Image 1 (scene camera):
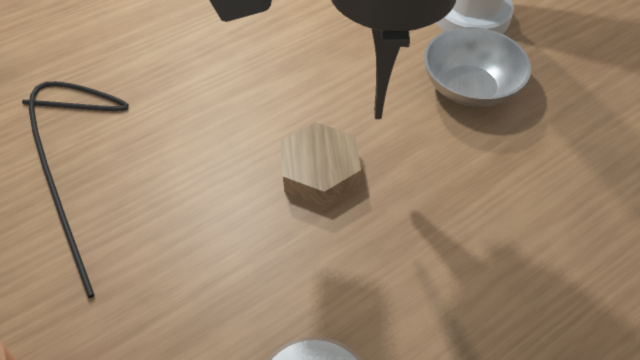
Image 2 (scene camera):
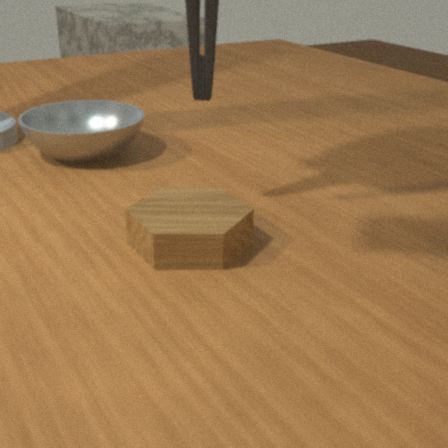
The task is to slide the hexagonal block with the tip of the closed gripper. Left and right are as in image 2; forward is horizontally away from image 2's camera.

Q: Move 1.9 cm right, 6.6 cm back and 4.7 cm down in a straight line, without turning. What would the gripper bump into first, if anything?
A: Nothing
